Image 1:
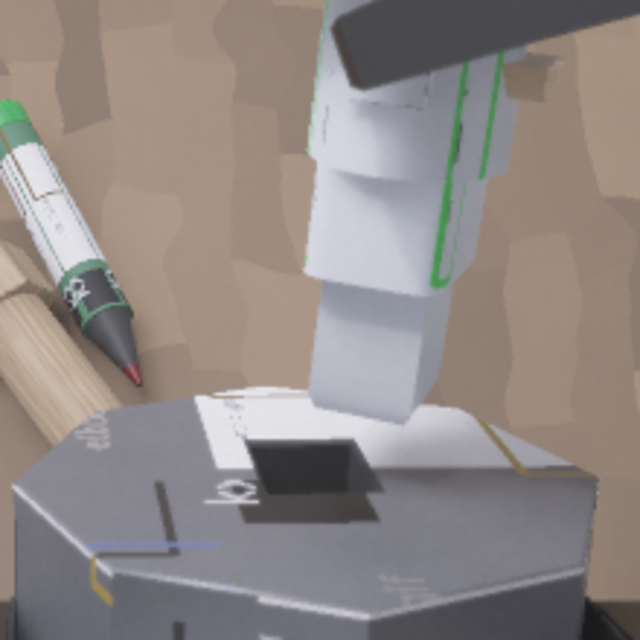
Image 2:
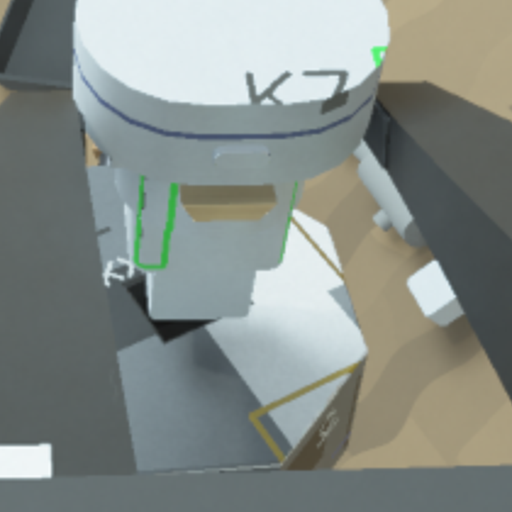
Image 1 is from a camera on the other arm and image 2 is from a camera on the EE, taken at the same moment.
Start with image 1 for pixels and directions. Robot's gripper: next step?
Tilt the held part's rear end 4° left, pivoting on its leading end. Turn it 25° counterclockwise, as seen from its rear end. Move the held part 6 mm left and 2 mm to the far side. Then slide it straight in.
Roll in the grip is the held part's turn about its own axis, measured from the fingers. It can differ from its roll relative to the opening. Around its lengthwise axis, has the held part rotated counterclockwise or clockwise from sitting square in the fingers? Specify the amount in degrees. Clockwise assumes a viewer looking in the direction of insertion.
0°
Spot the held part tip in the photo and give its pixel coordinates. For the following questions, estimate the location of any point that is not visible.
(373, 399)
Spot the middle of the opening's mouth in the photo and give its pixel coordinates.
(311, 465)
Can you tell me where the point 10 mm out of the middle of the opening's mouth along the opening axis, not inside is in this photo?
(315, 374)
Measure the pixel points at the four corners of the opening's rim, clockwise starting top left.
(248, 441), (350, 440), (378, 490), (268, 491)
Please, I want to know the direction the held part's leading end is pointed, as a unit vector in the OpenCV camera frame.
[-0.07, 0.94, 0.32]
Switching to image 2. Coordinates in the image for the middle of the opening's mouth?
(187, 293)
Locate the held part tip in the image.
(194, 291)
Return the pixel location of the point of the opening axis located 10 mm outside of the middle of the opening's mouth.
(191, 249)
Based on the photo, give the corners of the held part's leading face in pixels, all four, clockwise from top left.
(149, 265), (232, 264), (241, 318), (154, 319)
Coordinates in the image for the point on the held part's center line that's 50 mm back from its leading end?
(226, 45)
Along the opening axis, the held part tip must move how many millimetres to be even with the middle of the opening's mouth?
8 mm
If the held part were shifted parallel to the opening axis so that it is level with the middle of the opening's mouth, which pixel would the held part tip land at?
(191, 327)
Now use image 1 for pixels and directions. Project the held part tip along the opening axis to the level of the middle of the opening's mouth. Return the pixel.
(368, 474)
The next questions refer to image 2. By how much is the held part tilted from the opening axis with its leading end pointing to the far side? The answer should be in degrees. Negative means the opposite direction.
+4
